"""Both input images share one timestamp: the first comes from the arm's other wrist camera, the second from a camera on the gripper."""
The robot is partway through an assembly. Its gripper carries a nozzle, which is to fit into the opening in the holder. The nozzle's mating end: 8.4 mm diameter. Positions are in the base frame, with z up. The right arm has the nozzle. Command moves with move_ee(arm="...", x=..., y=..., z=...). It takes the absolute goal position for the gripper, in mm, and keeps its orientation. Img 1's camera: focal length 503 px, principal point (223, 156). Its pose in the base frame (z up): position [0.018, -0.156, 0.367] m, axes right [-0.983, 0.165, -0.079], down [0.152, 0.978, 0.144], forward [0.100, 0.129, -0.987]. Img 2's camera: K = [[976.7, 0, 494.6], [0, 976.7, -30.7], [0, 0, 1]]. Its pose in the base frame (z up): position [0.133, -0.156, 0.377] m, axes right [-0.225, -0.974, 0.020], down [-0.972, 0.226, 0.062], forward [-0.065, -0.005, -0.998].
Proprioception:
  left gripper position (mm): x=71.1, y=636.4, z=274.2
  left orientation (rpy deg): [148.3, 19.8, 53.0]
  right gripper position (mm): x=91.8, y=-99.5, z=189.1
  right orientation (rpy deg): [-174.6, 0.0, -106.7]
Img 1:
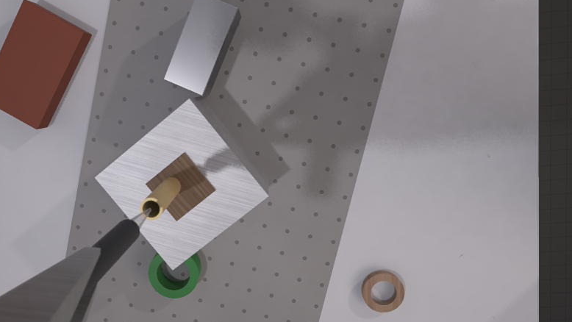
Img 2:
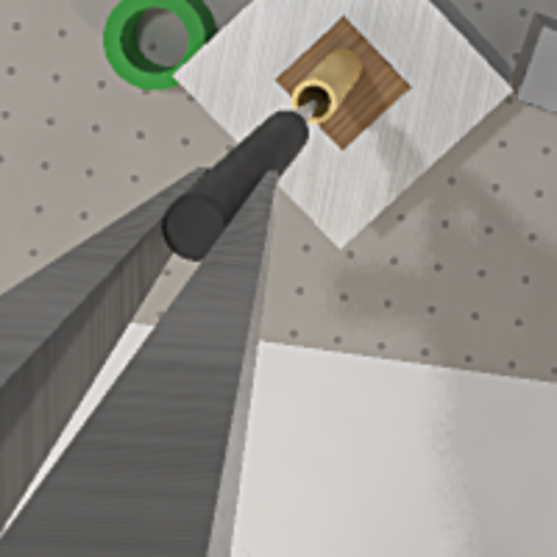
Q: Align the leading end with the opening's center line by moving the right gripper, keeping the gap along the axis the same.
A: move_ee(arm="right", x=91.8, y=-99.1, z=189.1)

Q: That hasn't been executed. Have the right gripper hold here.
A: move_ee(arm="right", x=91.8, y=-99.5, z=189.1)
